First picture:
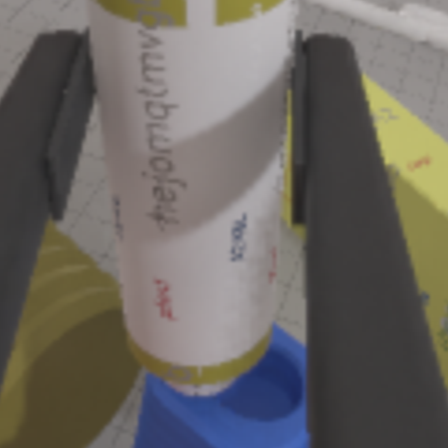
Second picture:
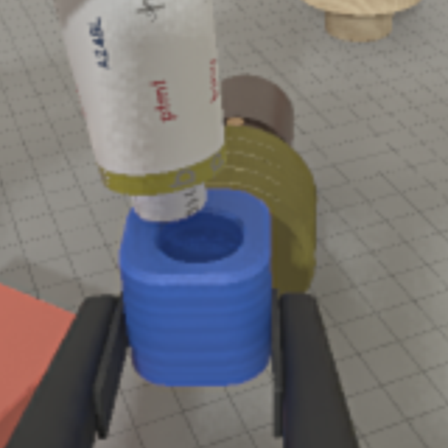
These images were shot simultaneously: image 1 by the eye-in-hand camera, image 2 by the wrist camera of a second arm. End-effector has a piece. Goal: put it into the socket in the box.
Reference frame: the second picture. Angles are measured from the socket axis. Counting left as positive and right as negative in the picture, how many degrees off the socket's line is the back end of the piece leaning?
5°
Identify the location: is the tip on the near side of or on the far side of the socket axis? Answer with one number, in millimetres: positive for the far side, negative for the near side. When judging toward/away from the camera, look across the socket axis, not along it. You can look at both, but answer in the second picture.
+7.1
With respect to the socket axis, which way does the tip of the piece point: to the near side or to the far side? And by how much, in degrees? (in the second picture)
8° to the near side
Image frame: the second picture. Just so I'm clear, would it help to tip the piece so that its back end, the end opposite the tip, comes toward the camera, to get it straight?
Yes
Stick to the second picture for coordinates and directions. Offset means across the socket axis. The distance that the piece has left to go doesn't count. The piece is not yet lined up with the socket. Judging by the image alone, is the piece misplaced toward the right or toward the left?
Toward the left
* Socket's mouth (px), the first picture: (257, 377)
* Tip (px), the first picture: (200, 363)
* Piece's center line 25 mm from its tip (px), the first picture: (197, 222)
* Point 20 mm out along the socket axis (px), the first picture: (283, 270)
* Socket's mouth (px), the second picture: (200, 234)
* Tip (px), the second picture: (170, 205)
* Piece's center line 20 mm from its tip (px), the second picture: (150, 89)
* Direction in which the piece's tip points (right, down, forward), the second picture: [0.12, 0.91, 0.41]
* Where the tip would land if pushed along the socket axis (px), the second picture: (171, 210)
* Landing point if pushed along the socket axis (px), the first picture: (199, 369)
